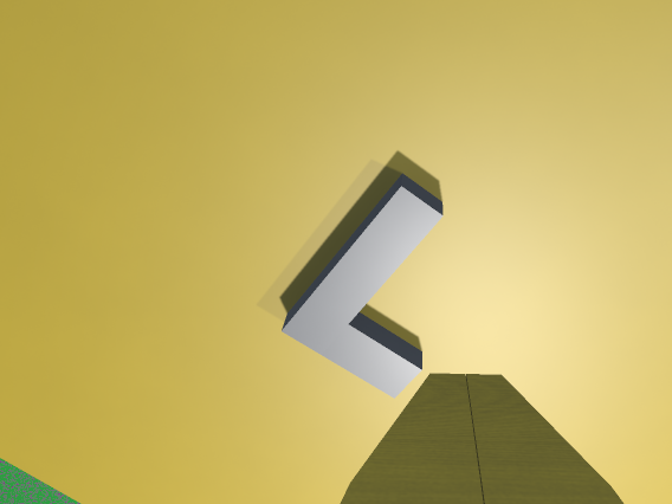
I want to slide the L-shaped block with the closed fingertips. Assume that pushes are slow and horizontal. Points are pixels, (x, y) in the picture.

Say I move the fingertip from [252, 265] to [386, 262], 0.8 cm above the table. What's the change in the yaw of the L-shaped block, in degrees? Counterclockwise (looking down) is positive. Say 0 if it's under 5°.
-28
